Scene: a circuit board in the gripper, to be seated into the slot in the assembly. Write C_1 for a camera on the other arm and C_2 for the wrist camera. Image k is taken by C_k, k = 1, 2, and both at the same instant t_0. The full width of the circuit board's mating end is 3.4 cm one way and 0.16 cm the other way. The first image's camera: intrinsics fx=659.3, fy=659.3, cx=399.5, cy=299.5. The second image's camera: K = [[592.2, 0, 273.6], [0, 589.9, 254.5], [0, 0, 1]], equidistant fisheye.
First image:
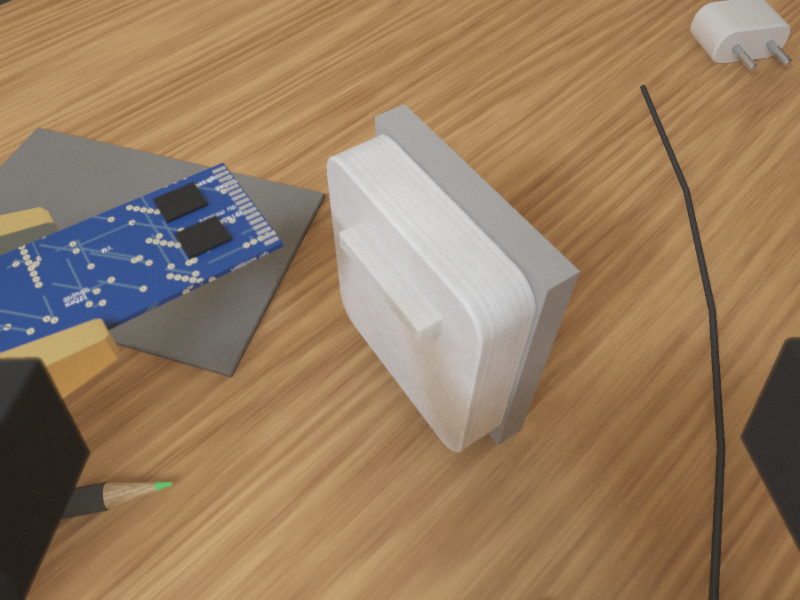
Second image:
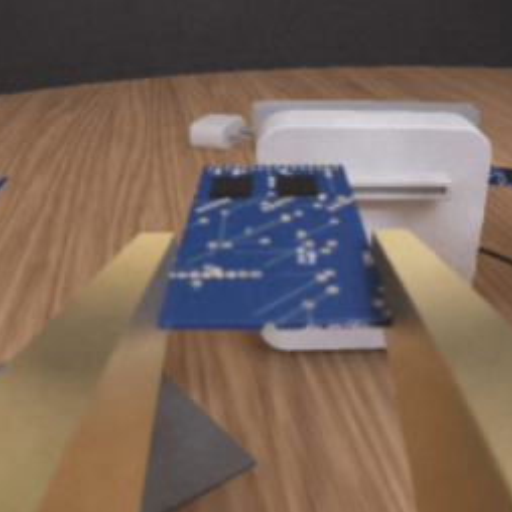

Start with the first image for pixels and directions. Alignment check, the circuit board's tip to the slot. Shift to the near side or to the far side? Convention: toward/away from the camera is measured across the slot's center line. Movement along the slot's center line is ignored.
Near side

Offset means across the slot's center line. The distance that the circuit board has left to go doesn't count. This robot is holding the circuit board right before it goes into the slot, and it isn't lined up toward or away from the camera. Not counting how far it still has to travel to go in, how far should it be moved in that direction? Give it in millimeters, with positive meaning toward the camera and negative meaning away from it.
+9.7 mm

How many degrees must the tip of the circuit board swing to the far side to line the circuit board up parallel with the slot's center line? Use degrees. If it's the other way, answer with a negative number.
0

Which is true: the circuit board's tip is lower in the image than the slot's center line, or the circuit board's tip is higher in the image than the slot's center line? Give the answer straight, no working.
Higher

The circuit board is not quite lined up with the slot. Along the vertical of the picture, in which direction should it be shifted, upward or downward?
Downward

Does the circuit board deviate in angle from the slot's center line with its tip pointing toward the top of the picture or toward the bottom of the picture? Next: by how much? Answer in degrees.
0°

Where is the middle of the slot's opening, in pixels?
(376, 286)

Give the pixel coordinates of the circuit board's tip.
(252, 202)

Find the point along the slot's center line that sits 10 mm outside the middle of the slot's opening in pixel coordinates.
(343, 303)

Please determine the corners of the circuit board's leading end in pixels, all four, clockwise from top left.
(223, 162), (283, 242), (283, 246), (224, 166)

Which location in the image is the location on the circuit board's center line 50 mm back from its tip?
(59, 288)

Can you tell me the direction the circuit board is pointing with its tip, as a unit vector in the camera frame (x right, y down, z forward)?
[0.83, -0.45, 0.33]

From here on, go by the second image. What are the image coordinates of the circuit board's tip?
(273, 167)

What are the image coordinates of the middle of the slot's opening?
(387, 190)

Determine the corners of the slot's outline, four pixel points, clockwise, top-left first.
(326, 186), (446, 186), (445, 194), (326, 194)

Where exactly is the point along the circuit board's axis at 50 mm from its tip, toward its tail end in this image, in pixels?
(274, 267)

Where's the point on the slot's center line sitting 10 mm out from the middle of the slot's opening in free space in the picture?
(394, 204)

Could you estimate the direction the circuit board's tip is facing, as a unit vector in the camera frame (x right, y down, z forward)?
[-0.01, -0.47, 0.88]

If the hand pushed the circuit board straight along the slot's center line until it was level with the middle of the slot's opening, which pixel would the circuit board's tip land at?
(272, 146)

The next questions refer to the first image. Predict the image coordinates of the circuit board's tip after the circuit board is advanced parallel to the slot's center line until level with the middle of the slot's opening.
(310, 176)

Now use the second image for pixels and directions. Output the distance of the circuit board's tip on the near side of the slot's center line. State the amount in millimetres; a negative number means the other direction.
21.6

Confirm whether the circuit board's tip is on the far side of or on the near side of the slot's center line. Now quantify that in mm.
Near side, 21.6 mm

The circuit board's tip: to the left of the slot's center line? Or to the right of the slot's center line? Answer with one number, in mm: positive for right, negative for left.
-27.1
